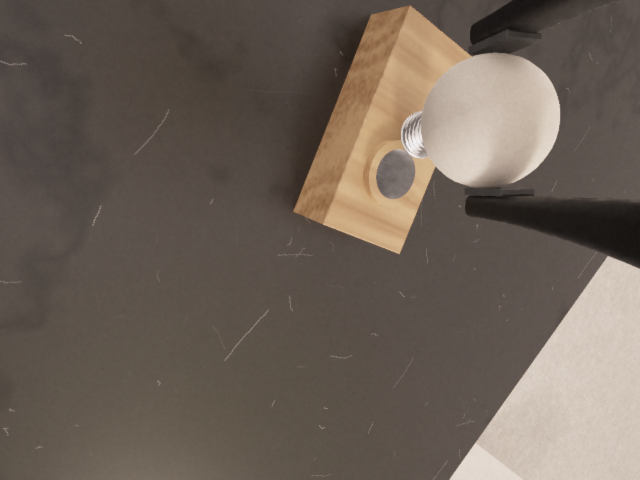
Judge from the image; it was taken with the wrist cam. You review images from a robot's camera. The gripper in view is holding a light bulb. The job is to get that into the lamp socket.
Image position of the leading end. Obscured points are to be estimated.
(419, 135)

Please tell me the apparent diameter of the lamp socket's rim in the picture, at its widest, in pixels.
51 px

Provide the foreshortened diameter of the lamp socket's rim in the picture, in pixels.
38 px

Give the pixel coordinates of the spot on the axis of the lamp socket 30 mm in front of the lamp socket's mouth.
(456, 186)

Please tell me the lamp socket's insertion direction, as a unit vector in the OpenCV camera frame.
[-0.51, -0.25, 0.83]

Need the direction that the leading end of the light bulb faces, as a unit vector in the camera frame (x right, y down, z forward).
[-0.31, -0.11, 0.95]

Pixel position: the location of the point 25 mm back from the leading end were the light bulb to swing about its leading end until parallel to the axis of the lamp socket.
(472, 140)

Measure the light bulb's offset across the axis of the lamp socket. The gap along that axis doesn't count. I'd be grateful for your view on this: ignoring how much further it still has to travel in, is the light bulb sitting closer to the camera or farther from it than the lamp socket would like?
farther

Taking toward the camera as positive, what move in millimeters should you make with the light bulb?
5.9 mm

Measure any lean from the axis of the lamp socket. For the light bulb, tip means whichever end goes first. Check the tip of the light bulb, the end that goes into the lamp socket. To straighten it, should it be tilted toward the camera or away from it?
Toward the camera

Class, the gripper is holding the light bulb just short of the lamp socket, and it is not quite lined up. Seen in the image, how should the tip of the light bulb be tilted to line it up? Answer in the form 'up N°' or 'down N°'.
up 7°

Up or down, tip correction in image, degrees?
Up 7°
